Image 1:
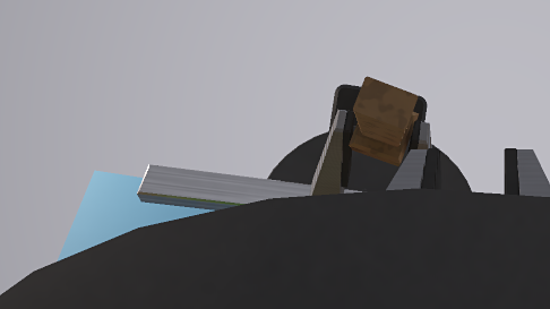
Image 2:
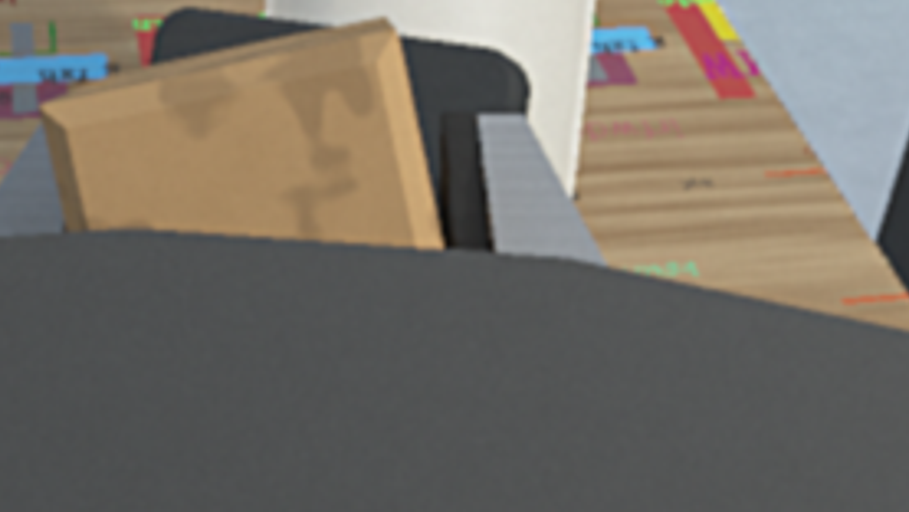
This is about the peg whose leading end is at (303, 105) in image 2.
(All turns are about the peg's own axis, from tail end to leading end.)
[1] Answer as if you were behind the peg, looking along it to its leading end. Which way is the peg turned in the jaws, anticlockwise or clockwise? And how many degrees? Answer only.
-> Anticlockwise, 12°
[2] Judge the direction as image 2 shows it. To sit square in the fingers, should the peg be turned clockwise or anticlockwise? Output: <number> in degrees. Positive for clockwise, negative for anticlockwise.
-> 12
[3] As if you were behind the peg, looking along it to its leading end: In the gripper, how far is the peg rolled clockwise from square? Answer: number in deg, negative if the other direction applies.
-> -12
